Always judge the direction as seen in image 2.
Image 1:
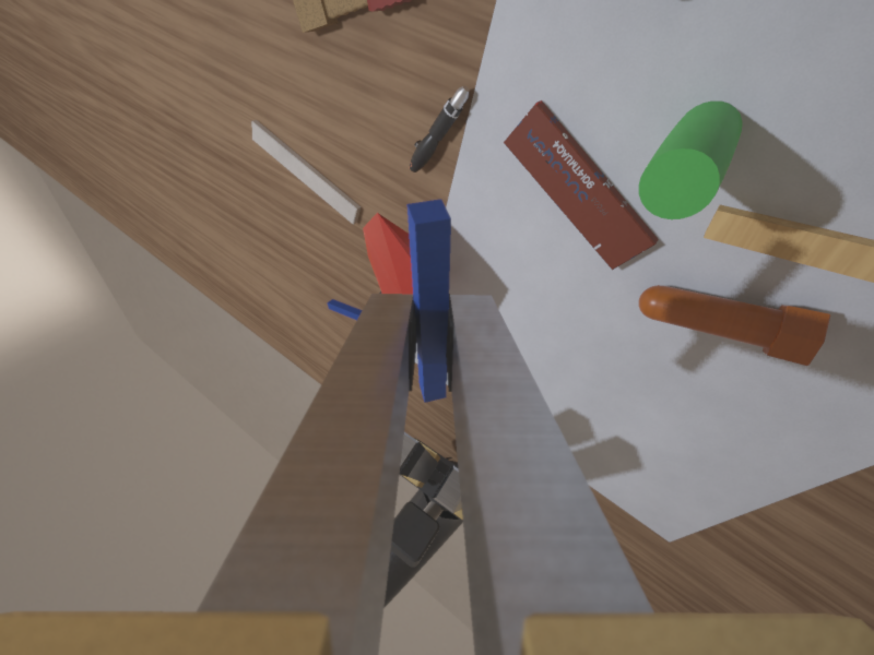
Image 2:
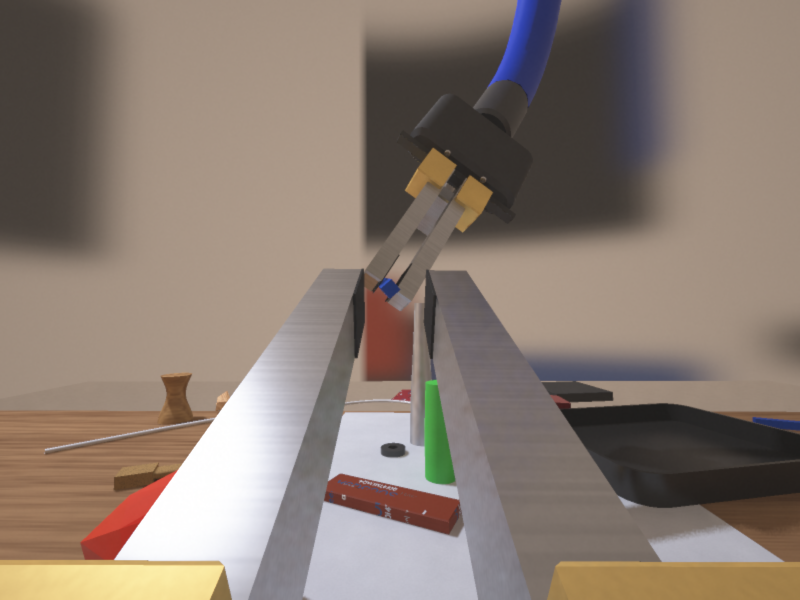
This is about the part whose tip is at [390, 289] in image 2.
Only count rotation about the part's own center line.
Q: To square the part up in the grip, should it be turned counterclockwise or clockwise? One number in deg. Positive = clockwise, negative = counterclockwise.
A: -15
